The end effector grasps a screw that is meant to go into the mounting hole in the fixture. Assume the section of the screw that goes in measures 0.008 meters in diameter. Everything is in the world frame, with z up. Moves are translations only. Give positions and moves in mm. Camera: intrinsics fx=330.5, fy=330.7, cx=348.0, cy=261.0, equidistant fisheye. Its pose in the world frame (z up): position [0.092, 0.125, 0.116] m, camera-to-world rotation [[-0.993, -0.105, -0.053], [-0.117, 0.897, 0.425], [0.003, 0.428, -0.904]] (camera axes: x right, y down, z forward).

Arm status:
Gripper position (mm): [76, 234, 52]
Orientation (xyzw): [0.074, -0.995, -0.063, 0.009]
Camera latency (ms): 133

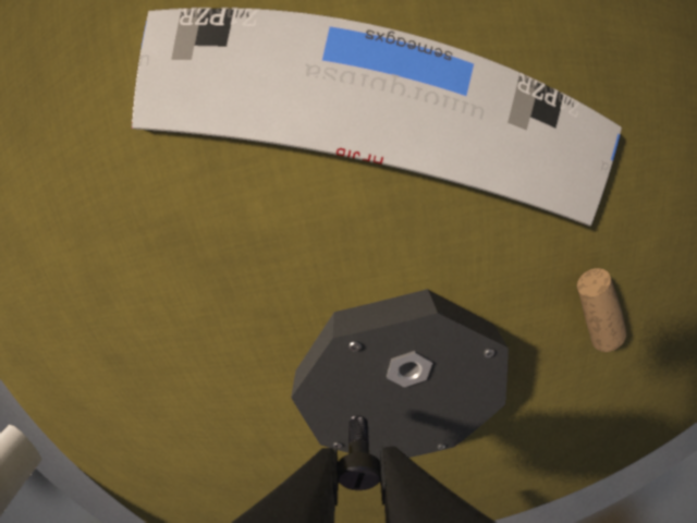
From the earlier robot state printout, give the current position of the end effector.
[76, 234, 52]
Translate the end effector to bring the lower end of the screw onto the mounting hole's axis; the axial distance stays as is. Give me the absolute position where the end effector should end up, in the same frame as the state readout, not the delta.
[57, 217, 52]
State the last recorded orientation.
[0.074, -0.995, -0.063, 0.009]
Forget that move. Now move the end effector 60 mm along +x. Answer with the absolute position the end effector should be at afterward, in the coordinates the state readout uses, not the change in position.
[136, 234, 52]
